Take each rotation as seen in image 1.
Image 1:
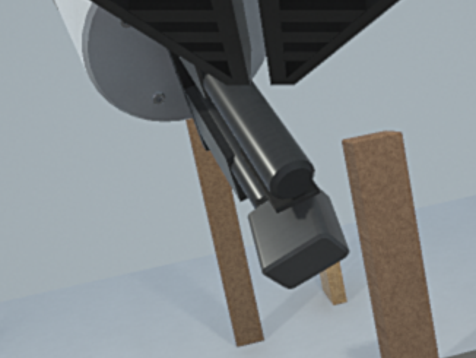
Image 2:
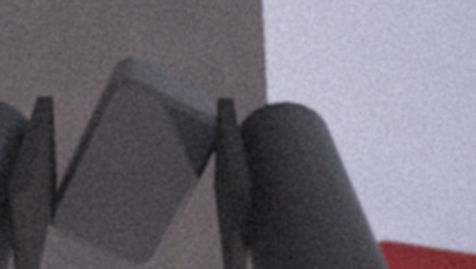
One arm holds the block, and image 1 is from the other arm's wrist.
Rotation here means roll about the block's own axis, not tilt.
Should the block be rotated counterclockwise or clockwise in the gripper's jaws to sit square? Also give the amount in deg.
Clockwise, 25.9 deg
